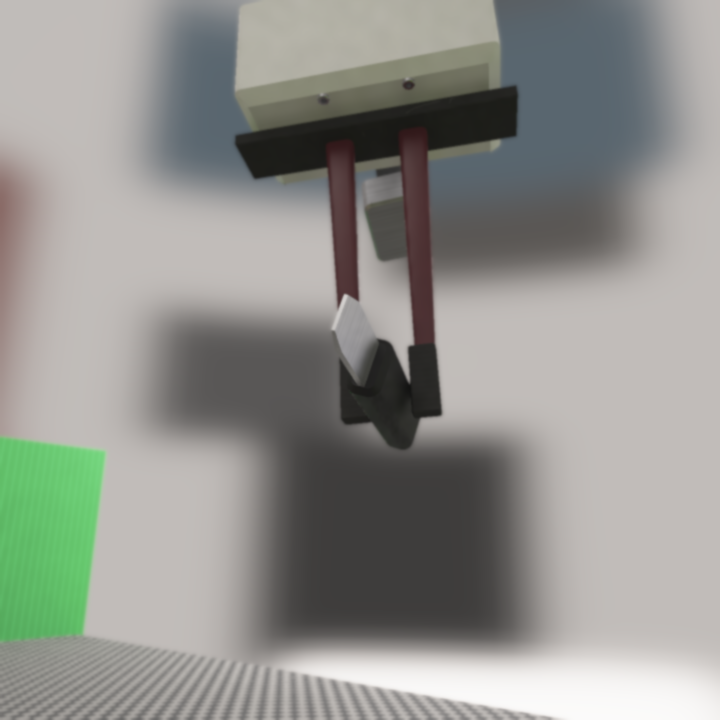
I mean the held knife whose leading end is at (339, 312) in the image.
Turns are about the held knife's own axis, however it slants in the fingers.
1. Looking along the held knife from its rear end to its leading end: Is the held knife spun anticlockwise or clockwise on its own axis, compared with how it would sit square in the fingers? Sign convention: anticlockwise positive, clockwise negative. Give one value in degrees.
+21
